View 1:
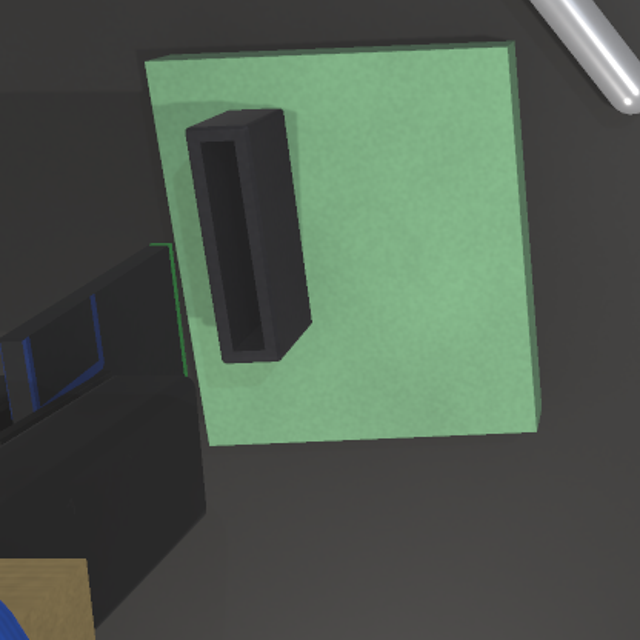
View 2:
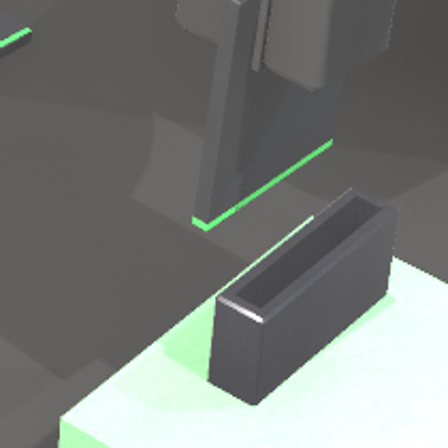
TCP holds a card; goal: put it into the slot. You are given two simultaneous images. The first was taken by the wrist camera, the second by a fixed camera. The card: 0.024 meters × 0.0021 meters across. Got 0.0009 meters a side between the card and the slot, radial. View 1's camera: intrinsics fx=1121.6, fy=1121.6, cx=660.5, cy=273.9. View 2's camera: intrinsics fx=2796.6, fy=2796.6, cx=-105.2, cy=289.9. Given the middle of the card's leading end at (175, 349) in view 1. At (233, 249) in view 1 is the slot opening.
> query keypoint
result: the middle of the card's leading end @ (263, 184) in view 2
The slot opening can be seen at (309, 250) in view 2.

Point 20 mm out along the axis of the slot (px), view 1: (165, 301)
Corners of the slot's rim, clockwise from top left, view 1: (200, 142), (234, 140), (265, 350), (233, 351)
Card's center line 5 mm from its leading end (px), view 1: (158, 364)
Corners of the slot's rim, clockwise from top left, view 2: (234, 294), (356, 195), (382, 208), (260, 308)
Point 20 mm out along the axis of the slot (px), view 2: (326, 119)
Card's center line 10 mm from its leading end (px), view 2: (274, 116)
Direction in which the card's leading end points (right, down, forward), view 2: [-0.04, 0.76, 0.65]
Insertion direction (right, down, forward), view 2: [0.00, 0.77, 0.64]
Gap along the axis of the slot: 13 mm
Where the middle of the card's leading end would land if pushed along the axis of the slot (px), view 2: (253, 270)
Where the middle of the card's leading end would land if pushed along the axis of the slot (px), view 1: (218, 310)

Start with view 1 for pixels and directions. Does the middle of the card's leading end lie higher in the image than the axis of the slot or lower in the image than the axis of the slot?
Lower

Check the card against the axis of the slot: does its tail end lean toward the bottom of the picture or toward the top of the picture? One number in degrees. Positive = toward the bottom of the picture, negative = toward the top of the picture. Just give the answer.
-1

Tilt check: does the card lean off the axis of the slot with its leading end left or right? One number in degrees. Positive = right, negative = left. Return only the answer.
-2

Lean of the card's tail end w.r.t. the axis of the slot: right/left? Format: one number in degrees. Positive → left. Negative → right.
-2

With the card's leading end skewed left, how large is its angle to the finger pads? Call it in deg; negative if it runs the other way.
3

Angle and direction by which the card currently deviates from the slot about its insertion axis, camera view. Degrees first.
2° clockwise

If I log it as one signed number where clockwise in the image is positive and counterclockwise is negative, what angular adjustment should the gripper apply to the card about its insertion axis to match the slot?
-2°

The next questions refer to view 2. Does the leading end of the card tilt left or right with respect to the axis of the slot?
Left

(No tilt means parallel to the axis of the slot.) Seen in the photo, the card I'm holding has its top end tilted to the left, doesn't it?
No
